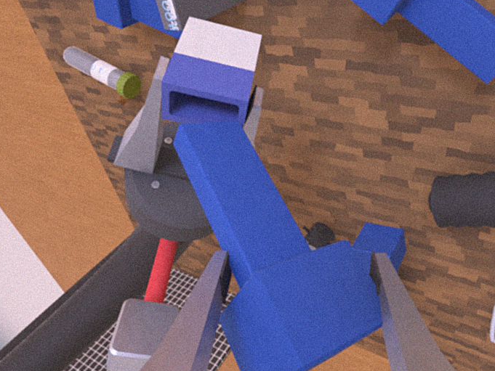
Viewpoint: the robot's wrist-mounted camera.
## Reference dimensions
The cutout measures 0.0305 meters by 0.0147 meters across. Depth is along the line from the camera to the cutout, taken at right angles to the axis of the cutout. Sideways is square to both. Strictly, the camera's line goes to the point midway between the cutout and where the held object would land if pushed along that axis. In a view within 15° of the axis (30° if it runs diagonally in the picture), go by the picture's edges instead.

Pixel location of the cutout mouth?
(203, 110)

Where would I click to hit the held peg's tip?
(206, 132)

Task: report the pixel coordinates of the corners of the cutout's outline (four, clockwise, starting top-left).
(169, 89), (239, 105), (235, 129), (169, 115)

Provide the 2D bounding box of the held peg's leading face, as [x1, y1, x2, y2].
[172, 120, 239, 144]

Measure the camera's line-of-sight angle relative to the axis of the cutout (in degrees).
43 deg

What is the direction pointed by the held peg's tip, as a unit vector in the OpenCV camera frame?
[-0.47, -0.79, 0.39]

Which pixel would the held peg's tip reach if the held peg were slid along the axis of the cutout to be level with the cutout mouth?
(210, 120)

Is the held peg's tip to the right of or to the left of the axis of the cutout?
right

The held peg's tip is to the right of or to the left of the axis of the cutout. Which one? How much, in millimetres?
right, 4 mm

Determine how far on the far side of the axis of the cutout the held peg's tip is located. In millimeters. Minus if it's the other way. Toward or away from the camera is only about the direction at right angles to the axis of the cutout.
4

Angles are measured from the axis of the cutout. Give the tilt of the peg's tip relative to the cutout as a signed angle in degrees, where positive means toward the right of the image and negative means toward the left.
-33°

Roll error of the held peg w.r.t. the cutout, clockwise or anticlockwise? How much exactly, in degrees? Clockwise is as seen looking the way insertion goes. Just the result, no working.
clockwise, 12 deg

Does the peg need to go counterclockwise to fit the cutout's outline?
Yes

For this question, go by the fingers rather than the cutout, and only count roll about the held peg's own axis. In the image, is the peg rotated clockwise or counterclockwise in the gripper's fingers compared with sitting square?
clockwise

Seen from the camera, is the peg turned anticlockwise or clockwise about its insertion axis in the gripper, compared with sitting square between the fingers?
Clockwise

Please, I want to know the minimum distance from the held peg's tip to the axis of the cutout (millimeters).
6 mm
